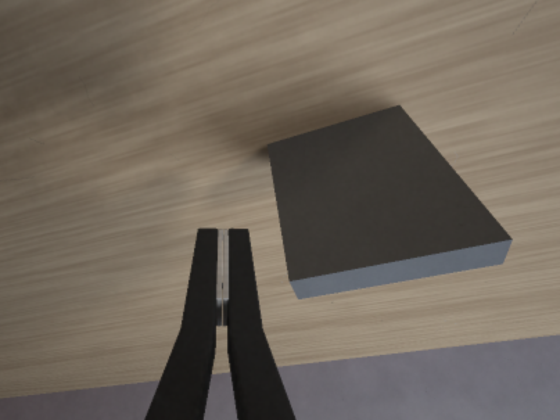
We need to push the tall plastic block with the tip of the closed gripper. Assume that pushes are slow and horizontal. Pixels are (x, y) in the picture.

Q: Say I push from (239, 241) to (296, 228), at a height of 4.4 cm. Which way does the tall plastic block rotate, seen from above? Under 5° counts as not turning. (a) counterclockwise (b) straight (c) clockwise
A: b
